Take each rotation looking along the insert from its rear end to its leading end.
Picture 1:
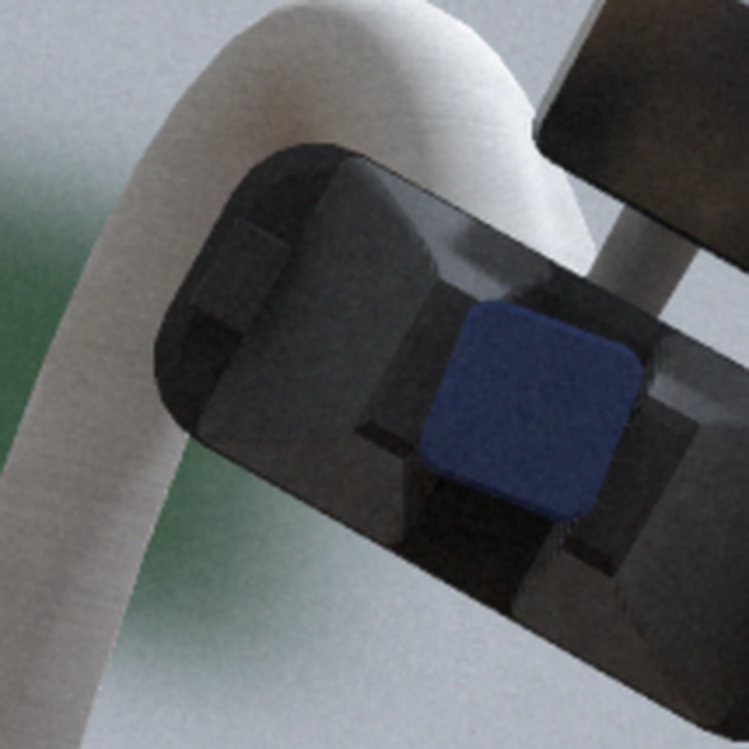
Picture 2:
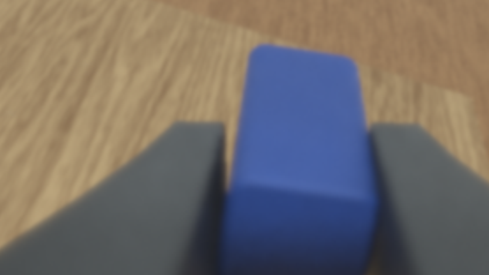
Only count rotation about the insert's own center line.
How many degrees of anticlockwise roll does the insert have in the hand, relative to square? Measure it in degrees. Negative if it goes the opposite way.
-9
